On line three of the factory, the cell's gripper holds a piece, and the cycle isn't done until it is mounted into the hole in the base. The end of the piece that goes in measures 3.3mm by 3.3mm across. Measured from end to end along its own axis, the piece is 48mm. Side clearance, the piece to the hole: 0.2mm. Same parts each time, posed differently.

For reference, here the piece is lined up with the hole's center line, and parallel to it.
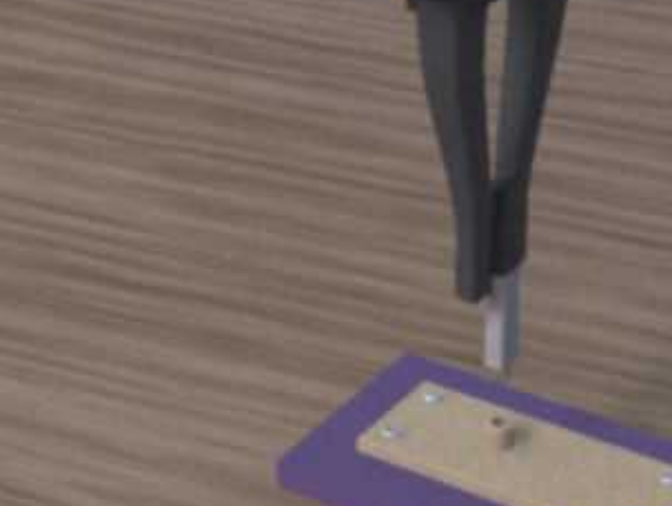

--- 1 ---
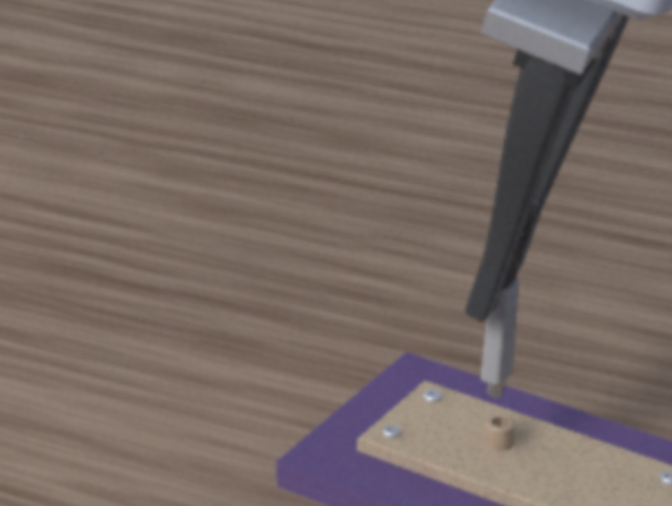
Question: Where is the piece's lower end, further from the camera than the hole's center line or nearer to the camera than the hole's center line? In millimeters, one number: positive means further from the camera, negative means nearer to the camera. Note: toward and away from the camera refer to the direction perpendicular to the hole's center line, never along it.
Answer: +1.0
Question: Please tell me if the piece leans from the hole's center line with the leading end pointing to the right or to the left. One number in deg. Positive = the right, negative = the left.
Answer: -3
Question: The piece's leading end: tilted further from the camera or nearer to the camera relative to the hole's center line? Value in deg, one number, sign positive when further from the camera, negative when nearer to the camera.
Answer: -6
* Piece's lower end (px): (495, 394)
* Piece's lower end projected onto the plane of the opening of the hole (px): (494, 419)

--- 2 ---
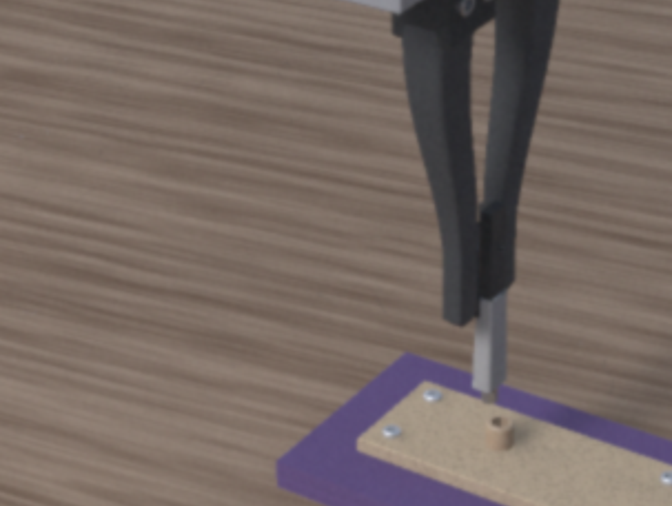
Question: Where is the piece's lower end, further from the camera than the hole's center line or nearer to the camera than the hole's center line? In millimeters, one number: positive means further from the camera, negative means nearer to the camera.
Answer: -1.0
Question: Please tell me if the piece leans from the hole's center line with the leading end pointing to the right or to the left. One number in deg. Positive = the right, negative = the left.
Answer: 0
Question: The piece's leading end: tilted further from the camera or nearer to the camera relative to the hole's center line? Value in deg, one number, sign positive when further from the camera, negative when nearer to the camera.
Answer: 0
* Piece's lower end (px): (489, 400)
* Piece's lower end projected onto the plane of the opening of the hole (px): (489, 424)

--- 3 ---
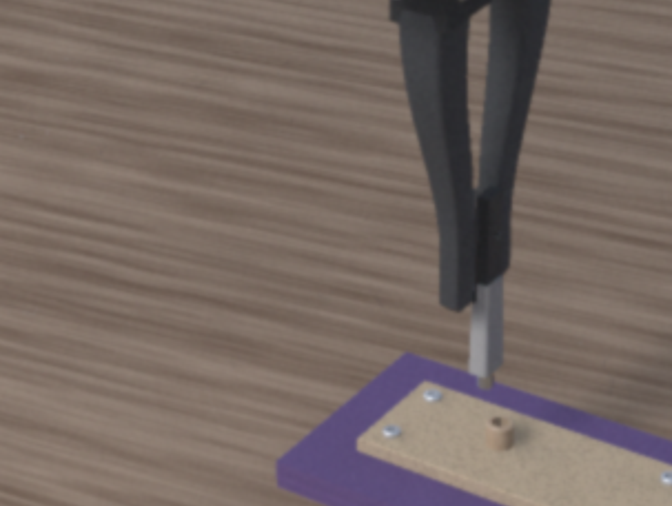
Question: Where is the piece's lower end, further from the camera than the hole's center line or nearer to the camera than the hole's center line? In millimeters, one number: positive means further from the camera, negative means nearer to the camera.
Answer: +2.1
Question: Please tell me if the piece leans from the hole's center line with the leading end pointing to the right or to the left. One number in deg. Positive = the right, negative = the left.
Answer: 0
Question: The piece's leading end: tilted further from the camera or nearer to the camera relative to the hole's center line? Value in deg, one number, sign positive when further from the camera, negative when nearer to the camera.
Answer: 0
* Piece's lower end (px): (485, 385)
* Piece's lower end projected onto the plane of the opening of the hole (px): (485, 415)

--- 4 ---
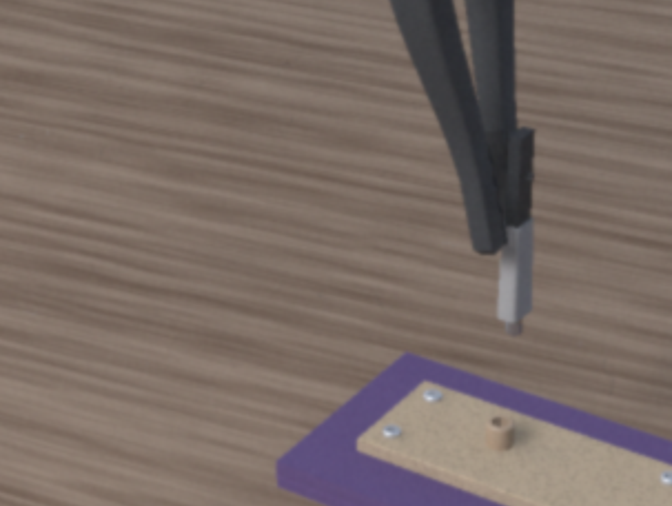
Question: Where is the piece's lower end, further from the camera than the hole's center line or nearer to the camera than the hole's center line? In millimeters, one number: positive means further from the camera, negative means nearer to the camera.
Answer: +3.9
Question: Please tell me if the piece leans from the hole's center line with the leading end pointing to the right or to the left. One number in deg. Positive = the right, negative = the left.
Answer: -1
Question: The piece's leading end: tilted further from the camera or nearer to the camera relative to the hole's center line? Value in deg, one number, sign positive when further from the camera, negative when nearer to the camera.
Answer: -1
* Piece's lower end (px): (513, 332)
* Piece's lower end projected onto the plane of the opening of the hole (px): (511, 412)

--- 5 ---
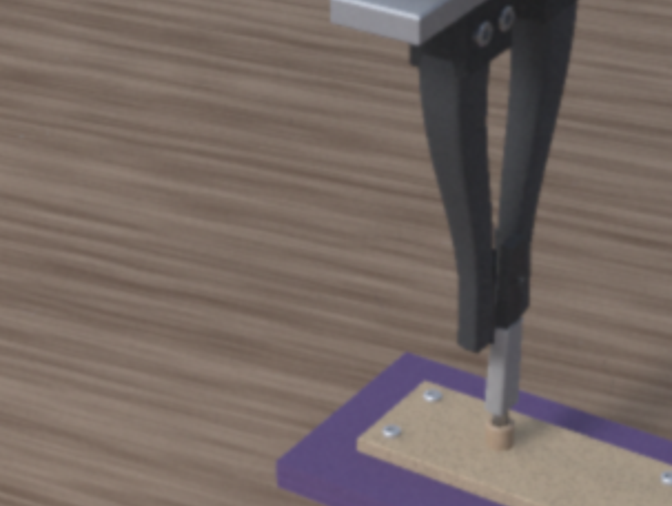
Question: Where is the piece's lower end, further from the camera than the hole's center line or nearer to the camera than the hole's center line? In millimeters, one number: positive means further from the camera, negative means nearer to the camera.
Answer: +0.1
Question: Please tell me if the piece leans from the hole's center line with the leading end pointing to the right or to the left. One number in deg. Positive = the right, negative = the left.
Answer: -2
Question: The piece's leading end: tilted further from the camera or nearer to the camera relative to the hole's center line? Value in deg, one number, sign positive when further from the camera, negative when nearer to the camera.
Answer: +5
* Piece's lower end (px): (500, 420)
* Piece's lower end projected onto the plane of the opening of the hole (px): (500, 421)

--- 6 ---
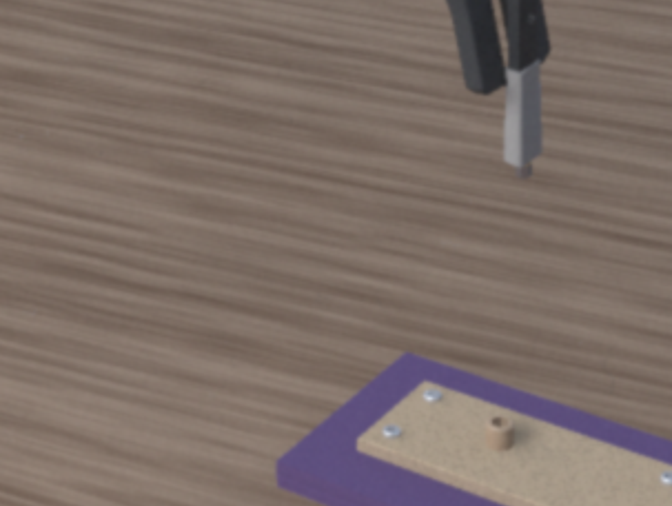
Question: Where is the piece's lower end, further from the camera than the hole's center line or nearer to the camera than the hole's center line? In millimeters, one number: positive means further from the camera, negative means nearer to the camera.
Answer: +6.5
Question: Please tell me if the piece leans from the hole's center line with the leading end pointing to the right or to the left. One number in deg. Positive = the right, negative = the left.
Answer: +2
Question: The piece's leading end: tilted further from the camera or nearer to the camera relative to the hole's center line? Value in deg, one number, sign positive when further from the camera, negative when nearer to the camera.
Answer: +7
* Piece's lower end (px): (523, 174)
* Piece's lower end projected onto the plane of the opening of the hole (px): (517, 406)

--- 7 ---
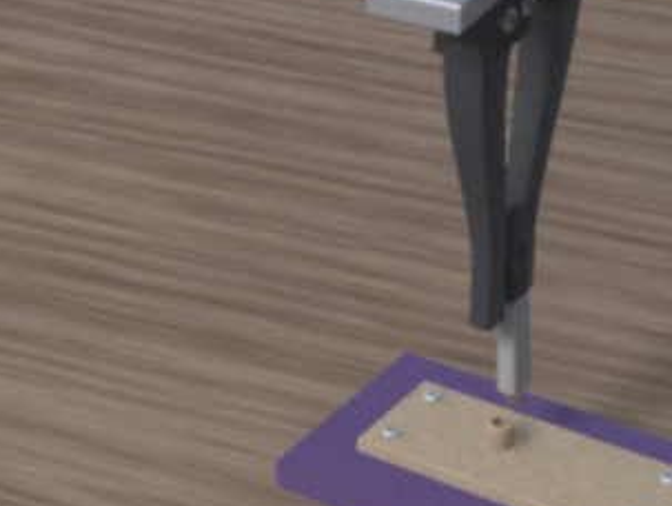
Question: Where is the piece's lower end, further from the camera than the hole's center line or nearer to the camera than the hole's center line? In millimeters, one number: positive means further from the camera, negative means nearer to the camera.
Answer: +6.5
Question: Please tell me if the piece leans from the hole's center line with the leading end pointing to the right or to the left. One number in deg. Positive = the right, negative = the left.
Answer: +2
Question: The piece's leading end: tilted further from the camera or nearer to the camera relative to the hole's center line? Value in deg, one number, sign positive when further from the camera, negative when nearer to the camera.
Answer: -2
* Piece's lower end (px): (514, 403)
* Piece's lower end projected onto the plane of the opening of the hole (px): (514, 405)
